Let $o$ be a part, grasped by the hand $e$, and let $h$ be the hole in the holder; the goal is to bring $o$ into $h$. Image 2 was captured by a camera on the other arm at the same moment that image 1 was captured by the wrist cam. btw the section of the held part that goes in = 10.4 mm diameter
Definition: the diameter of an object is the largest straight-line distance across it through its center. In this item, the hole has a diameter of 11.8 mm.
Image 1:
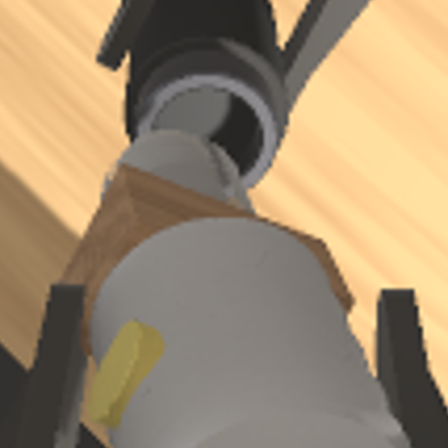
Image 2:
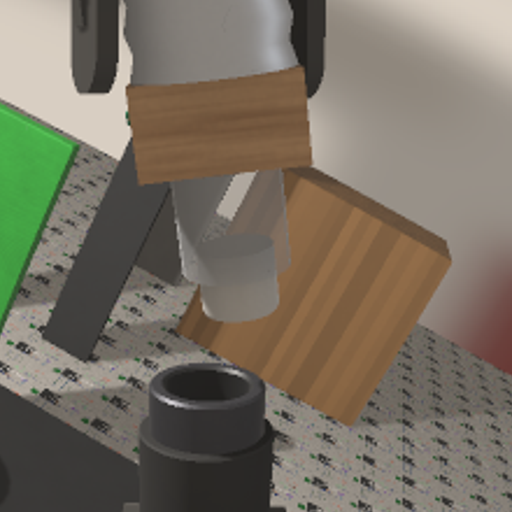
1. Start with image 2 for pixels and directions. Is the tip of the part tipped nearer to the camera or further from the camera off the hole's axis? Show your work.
If it were straight, the part would be seen about 72° from end-on
It's seen about 68° from end-on
Its tail end leans 72 - 68 = 4° nearer to the camera, so its tip points further from the camera
Answer: Further
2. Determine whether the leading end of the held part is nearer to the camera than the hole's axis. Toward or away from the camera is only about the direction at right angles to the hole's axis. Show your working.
Image 2: tip at (241, 307), hole at (207, 382)
Image 1: tip at (164, 172), hole at (206, 139)
Let g be the gap along the axis, d the offset away from image 2's camera, and s the offset to the right in image 2
s ≈ 4.3 mm
In image 2 it looks 10.2 mm out along the axis: 0.92 g + 0.39 d - 0.01 s = 10.2
In image 1 it looks 3.5 mm out along the axis: 0.4 g + 0.8 d - 0.44 s = 3.5
Solving: g = 10.5 mm, d = 1.5 mm
Answer: No
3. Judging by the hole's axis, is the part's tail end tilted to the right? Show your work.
Tip at (241, 307)
30 mm back along its center line: (215, 85)
If it were straight, that would be at (247, 82)
The difference has a component of 32.0 px to the left
At about 7.92 px/mm, that's 32.0 / 7.92 = 4.0 mm
Its tail end leans asin(4.0 / 30) = 8° that way, so its tip points to the right
Answer: No
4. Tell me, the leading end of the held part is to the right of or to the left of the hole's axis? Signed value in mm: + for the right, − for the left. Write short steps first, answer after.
Tip at (241, 307), hole at (207, 382)
Gap along the axis ≈ 10.5 mm
Pushed straight in, it lands at (238, 379)
Its miss has a component of 31.3 px to the right
Scale that way ≈ 7.24 px/mm
Offset = 31.3 / 7.24 = 4.3 mm
Answer: 4.3
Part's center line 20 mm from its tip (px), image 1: (193, 262)
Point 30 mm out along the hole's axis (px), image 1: (209, 268)
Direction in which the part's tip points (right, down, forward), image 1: [-0.17, -0.23, 0.96]
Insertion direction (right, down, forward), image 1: [-0.02, -0.23, 0.97]
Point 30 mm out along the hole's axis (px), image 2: (211, 164)
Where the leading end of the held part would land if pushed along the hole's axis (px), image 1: (165, 133)
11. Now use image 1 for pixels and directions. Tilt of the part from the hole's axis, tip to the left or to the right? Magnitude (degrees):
9° left
